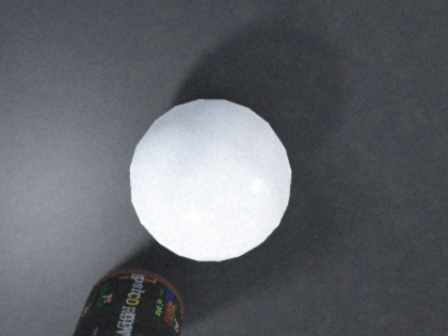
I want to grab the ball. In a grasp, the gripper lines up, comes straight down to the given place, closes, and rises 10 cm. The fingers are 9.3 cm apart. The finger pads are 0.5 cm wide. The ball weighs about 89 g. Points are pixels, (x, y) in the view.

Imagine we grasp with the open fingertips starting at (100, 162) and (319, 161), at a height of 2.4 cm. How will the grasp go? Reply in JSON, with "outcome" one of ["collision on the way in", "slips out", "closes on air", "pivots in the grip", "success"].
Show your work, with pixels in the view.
Way in: clear.
The fingers overlap it by 4.2 cm from their tips.
Width at the pads: 6.5 cm
Once gripped, the pads press on it head-on.
Weight: about 89 g
Center of mass: (210, 180), 0.5 cm horizontally from the middle of where it's gripped
The pads can hold that.
Answer: {"outcome": "success"}
